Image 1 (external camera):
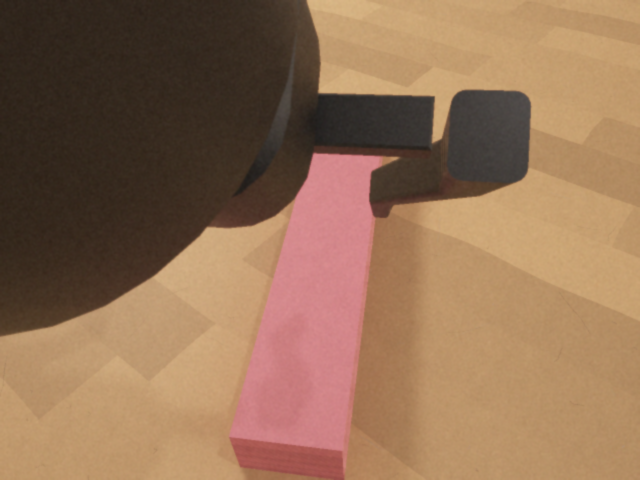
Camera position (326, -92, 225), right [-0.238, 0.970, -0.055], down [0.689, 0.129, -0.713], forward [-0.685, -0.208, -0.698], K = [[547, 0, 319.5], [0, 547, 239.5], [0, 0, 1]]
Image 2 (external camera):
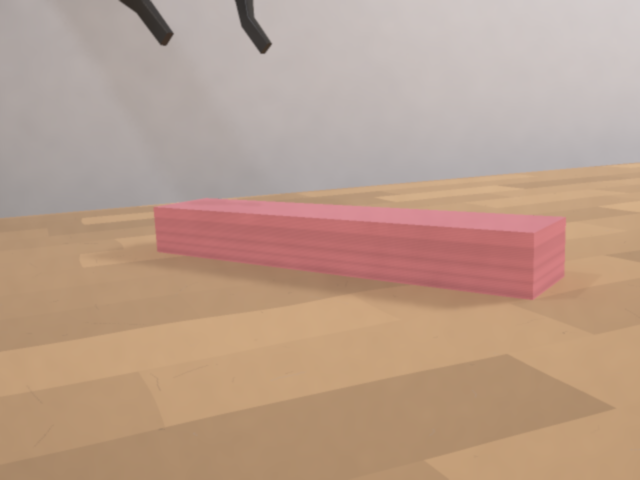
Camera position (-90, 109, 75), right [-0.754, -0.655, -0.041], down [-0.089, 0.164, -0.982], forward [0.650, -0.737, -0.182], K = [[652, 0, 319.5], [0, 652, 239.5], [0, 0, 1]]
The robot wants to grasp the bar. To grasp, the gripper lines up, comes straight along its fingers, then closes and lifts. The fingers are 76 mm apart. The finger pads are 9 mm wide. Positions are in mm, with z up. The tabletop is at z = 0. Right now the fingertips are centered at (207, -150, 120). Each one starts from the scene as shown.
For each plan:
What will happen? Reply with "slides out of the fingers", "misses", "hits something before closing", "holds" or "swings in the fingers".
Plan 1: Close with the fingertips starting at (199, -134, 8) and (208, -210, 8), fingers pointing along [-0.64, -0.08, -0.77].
hits something before closing
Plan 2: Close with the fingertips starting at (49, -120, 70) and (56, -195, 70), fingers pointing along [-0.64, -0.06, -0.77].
misses
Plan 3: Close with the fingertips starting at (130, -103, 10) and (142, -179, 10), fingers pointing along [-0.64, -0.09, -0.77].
holds
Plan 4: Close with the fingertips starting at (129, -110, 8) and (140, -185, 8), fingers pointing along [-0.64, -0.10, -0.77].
holds
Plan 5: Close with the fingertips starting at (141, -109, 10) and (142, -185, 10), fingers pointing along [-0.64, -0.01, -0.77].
holds
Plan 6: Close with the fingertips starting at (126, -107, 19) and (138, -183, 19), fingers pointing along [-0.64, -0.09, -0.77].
holds
